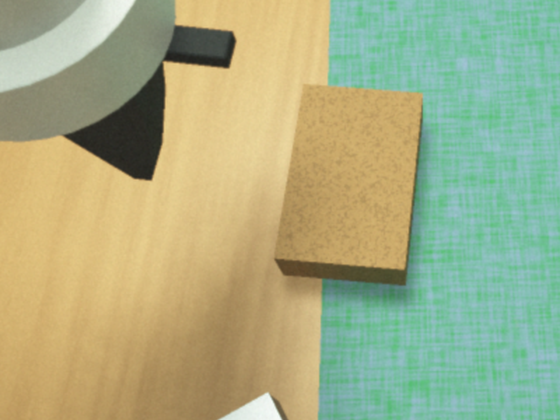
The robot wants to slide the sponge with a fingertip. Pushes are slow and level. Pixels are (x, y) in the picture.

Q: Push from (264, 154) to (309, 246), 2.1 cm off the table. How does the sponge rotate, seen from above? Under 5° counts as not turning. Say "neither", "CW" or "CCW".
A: CCW
